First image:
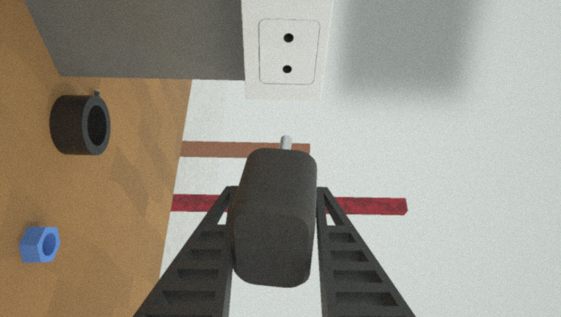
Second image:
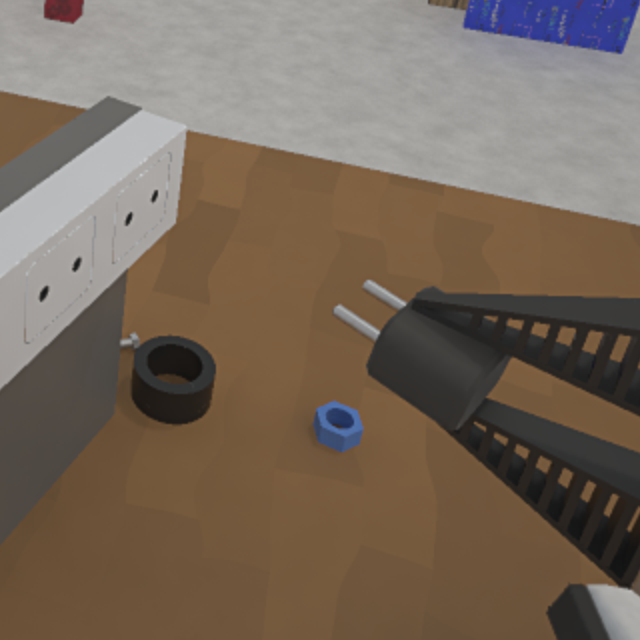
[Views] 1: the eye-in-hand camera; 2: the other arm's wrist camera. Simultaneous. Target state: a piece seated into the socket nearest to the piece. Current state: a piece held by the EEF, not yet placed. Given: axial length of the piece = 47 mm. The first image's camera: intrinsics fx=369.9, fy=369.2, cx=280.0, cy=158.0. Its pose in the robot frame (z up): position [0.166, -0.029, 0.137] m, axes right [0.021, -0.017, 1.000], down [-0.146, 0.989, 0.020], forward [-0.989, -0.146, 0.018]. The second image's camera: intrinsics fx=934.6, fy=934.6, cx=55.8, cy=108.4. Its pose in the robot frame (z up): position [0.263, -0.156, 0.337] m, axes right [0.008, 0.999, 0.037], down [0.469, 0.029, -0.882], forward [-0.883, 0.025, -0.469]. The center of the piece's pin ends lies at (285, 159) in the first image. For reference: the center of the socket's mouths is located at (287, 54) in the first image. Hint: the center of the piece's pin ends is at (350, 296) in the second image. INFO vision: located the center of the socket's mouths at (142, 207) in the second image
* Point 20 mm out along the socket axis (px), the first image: (288, 74)
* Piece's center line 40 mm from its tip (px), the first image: (273, 234)
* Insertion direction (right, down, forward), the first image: [0.00, -0.72, 0.69]
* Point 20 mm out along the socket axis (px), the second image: (190, 226)
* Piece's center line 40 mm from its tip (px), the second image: (464, 371)
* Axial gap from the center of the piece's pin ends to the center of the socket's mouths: 79.5 mm
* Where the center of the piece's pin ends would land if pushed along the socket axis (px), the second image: (141, 211)
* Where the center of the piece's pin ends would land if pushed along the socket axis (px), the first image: (284, 53)
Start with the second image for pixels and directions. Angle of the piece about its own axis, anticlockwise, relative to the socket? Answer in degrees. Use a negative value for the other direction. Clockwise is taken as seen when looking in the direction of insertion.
1
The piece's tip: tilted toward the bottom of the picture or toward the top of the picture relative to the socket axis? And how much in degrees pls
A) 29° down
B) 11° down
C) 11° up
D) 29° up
C
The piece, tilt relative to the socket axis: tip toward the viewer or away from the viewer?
Away
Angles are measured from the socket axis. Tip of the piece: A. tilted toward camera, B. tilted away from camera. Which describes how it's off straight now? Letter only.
B
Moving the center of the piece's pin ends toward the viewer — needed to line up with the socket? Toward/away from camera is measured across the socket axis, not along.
Yes
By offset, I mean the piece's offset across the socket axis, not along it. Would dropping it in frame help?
No
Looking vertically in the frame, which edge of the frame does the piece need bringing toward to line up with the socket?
The top edge
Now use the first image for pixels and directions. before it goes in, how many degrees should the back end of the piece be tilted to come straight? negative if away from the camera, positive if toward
-11°
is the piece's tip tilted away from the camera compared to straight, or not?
yes
